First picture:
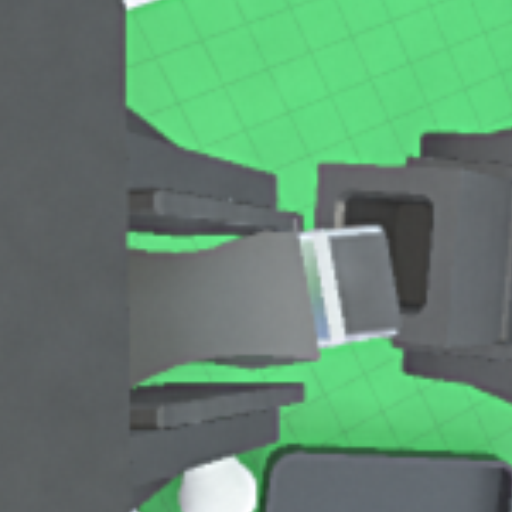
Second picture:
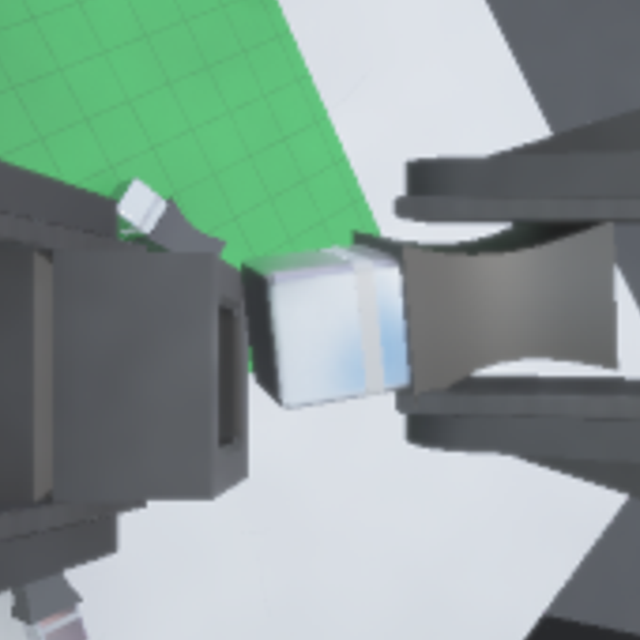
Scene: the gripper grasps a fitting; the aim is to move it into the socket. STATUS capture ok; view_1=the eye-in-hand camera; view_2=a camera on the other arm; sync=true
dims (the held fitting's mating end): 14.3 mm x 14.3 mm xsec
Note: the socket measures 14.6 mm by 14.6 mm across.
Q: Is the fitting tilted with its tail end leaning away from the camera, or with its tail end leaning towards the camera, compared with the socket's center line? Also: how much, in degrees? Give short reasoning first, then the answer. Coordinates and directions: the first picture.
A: If it were straight, the fitting would be seen about 37° from end-on
It's seen about 56° from end-on
Its tail end leans 56 - 37 = 19° away from the camera, so its tip points towards the camera
So: Away, 19°
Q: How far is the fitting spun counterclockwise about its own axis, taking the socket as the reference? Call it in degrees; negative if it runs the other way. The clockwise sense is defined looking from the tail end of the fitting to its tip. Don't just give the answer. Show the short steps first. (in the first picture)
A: Across its tip, its midline runs from (355, 234) to (373, 335)
Matched to the socket, that would run from (362, 234) to (366, 334)
So it's rolled about 14° counterclockwise
So: 14
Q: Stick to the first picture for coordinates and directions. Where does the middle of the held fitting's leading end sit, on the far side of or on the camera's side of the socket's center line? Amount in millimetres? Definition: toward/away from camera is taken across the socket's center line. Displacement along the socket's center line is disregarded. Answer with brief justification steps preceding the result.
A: The first picture: tip at (364, 284), socket at (380, 251)
The second picture: tip at (260, 332), socket at (231, 376)
Let g be the gap along the axis, d the offset away from the first picture's camera, and s the offset downward in the first picture
s ≈ 4.6 mm
In the first picture it looks 1.8 mm out along the axis: 0.59 g + 0.81 d - 0.02 s = 1.8
In the second picture it looks 2.9 mm out along the axis: 0.99 g + 0.16 d - 0.01 s = 2.9
Solving: g = 2.9 mm, d = 0.2 mm
So: Far side, 0.2 mm
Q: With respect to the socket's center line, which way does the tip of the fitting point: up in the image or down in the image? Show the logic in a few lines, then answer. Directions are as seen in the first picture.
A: Tip at (364, 284)
30 mm back along its center line: (138, 315)
If it were straight, that would be at (190, 280)
The difference has a component of 39.6 px down in the image
At about 9.16 px/mm, that's 39.6 / 9.16 = 4.3 mm
Its tail end leans asin(4.3 / 30) = 8° that way, so its tip points up in the image
So: Up
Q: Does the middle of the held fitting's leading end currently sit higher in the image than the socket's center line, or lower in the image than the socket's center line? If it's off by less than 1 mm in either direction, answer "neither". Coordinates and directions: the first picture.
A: Lower
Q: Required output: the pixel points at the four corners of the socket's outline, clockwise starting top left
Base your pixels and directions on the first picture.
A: (341, 194), (429, 201), (420, 310), (333, 299)
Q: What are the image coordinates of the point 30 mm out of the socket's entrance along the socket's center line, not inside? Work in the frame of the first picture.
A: (214, 239)
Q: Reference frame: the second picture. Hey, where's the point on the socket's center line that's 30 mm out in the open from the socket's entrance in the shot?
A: (516, 376)
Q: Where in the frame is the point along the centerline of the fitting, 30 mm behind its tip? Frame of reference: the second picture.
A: (517, 295)
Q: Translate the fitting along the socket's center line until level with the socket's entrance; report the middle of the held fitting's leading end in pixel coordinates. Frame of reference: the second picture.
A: (231, 332)
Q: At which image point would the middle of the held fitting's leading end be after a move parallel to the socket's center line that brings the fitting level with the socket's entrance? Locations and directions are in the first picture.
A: (377, 285)
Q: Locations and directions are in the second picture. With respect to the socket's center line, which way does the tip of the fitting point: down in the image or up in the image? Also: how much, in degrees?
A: Down, 9°
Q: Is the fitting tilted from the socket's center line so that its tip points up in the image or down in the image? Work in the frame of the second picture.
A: Down
